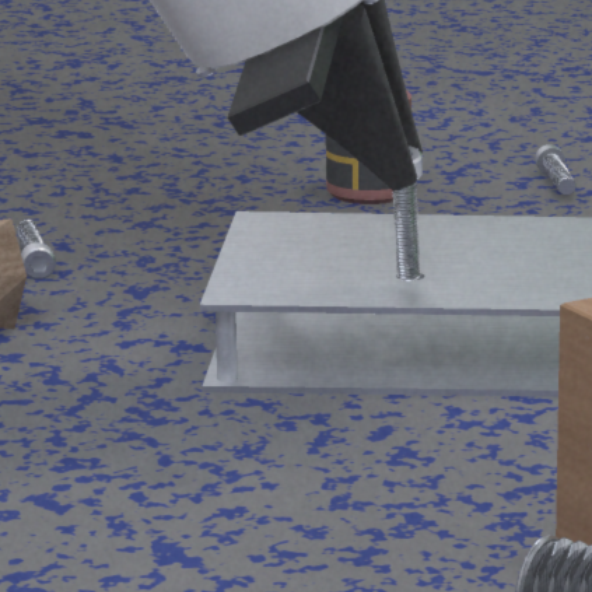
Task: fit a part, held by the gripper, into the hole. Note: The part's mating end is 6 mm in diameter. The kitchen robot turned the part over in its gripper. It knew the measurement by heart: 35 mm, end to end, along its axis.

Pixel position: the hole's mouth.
[410, 276]

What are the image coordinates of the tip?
[408, 275]

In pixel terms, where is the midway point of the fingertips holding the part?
[409, 172]

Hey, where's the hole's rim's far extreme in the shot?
[410, 271]

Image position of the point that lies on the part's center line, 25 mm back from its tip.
[404, 190]

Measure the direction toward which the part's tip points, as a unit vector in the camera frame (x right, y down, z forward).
[-0.03, 0.81, 0.58]

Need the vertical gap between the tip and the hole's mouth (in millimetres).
2.3 mm

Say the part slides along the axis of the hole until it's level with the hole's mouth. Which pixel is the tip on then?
[408, 284]

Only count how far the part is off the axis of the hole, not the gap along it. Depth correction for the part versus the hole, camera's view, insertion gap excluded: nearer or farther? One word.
farther

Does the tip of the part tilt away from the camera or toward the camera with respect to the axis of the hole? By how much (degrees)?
Away, 16°

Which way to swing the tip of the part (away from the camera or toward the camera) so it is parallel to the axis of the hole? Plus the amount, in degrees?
Toward, 16°

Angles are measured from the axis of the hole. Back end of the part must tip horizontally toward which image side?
Right

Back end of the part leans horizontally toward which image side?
Left
